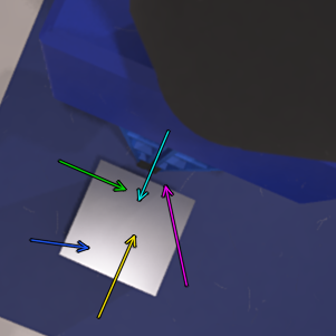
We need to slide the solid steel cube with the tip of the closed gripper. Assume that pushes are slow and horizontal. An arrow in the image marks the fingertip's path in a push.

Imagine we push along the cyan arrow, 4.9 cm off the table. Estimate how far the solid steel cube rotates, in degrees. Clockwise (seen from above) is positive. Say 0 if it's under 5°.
0
